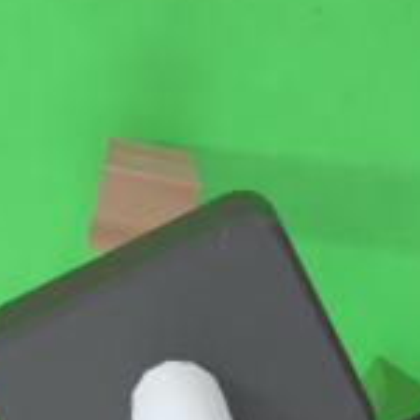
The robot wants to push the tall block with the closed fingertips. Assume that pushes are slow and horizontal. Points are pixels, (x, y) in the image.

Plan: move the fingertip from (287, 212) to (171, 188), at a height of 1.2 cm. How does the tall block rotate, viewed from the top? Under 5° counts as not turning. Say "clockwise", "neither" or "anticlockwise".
neither
